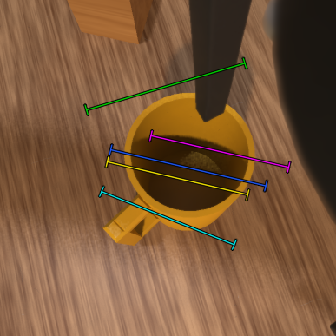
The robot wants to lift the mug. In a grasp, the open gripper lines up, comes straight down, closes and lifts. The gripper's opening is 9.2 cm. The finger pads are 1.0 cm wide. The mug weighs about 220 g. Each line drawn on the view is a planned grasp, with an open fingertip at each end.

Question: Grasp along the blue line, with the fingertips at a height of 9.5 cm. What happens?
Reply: It's held firmly, and lifts cleanly.
